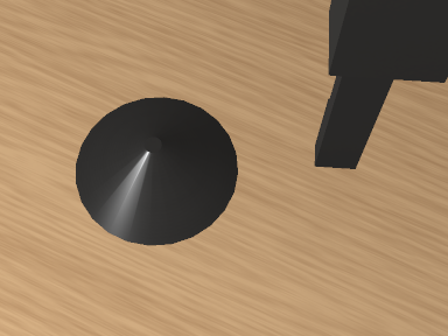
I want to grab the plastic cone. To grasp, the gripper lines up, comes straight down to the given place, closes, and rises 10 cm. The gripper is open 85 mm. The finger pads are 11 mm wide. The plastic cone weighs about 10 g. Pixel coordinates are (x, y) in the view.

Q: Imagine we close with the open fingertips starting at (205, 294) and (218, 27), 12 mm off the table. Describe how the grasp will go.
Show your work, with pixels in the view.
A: Way in: clear.
Between the pads: nothing. They close 2 mm short of it.
Answer: The fingers miss it, and close on air.
